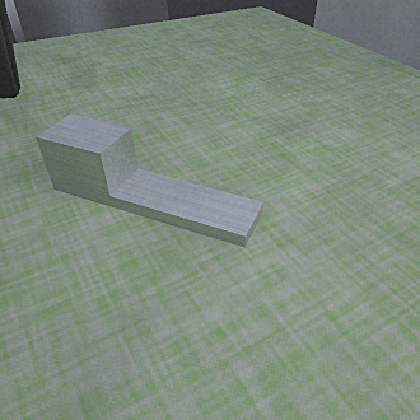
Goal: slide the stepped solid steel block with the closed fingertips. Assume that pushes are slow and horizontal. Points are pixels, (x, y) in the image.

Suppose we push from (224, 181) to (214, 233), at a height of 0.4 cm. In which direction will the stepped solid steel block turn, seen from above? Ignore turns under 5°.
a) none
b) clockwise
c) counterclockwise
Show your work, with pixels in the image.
In the image, it goes mostly down.
The center of mass is at (119, 173). Projected to the push's height, it's at (122, 186).
The push's line passes right of the center of mass.
Pushing down, right of the center of mass, turns it clockwise.
Answer: b
